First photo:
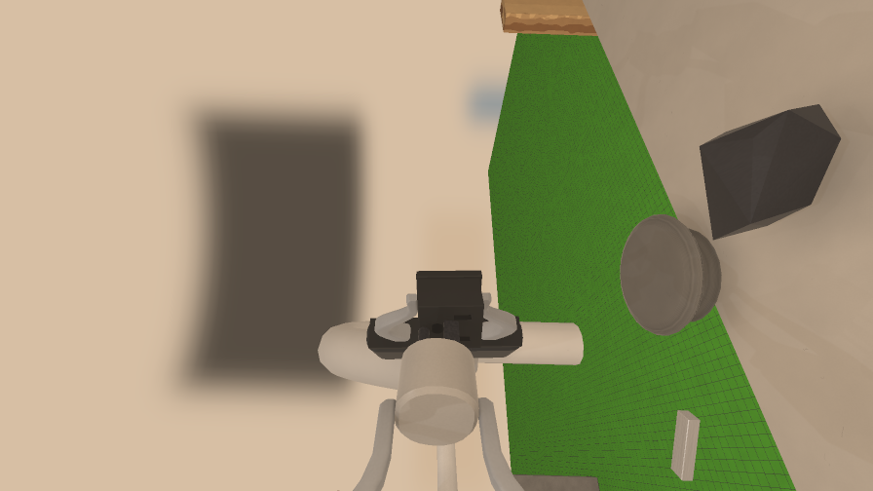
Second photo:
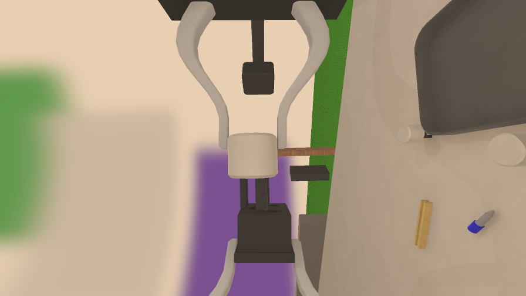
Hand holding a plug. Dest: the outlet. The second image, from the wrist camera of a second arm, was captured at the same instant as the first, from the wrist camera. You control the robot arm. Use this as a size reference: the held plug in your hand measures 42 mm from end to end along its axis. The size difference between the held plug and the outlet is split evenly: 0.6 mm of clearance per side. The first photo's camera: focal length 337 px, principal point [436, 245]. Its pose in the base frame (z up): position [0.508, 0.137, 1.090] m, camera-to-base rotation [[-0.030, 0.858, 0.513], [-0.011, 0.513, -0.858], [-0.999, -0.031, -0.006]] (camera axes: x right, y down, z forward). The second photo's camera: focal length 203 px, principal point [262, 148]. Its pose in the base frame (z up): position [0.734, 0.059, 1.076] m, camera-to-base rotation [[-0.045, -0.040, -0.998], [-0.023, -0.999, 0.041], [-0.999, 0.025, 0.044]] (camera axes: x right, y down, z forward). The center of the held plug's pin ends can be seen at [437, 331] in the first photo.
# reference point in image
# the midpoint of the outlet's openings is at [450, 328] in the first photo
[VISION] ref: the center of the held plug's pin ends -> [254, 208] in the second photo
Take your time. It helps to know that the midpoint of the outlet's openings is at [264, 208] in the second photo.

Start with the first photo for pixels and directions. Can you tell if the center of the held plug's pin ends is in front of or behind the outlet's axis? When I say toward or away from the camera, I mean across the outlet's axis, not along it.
Behind
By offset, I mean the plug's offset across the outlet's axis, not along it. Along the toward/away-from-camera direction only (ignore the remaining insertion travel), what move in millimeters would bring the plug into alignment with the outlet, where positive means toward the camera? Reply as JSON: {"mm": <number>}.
{"mm": 1}
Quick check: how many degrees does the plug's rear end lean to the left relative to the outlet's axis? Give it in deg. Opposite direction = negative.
1
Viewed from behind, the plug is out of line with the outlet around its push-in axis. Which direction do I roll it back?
Counterclockwise
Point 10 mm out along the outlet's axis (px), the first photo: [452, 346]
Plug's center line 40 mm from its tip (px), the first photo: [436, 416]
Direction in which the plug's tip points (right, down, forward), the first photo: [0.01, -0.49, 0.87]
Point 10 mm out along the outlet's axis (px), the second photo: [264, 190]
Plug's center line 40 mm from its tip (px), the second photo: [252, 138]
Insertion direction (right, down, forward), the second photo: [0.00, 1.00, -0.04]
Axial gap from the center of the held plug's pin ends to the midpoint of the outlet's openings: 0 mm
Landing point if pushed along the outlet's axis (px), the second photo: [254, 208]
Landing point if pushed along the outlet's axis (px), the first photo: [437, 330]
